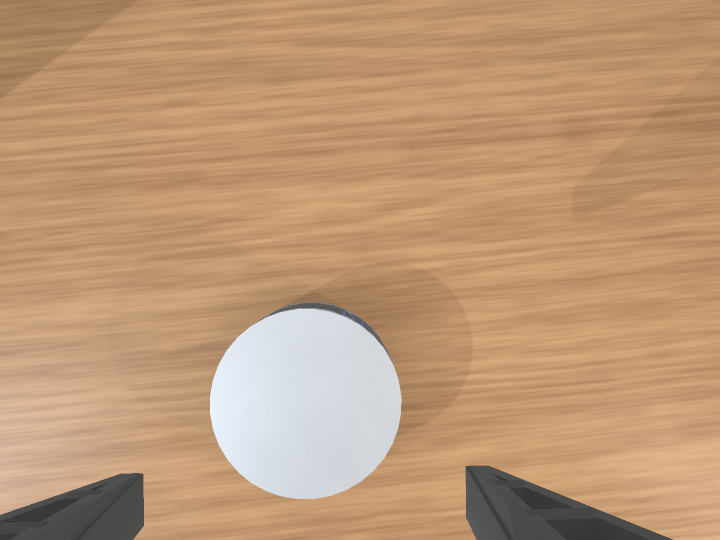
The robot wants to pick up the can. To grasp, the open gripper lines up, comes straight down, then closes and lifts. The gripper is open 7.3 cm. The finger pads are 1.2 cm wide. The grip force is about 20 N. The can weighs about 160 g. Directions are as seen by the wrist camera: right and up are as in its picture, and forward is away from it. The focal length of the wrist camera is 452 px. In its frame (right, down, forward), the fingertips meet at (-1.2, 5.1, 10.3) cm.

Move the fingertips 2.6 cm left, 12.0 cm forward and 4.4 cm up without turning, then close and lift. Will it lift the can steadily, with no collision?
No.

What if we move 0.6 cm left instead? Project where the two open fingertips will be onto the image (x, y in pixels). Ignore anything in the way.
(116, 499) and (438, 491)

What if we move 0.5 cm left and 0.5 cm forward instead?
(134, 487) and (440, 480)
